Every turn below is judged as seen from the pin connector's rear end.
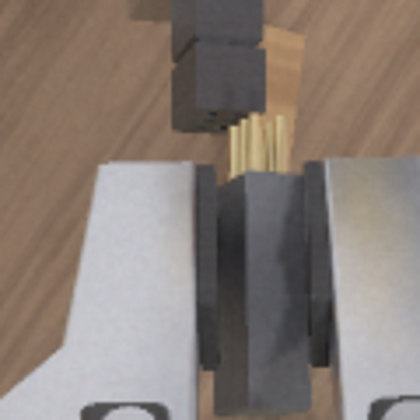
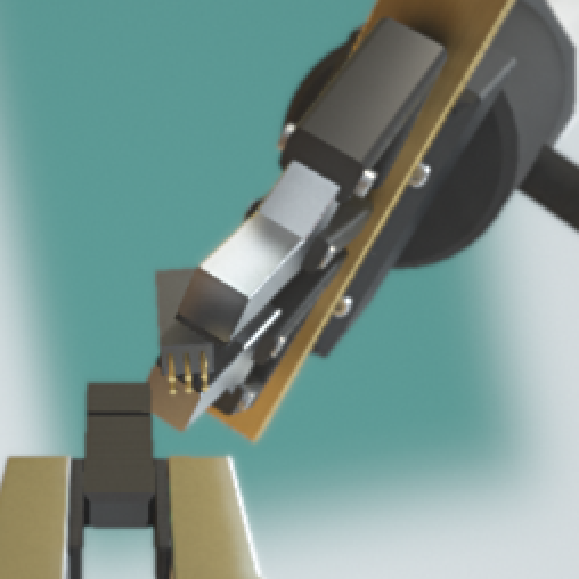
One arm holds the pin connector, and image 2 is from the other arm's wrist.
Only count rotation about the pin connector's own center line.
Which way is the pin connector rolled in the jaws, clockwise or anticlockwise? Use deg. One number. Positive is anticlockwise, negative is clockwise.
-23

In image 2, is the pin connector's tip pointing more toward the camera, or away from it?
toward
